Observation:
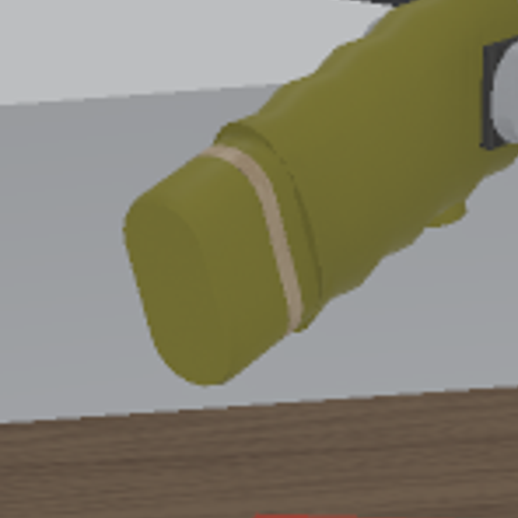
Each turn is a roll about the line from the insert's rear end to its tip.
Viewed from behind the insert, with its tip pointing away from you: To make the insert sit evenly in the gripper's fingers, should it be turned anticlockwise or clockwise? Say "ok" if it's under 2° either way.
anticlockwise
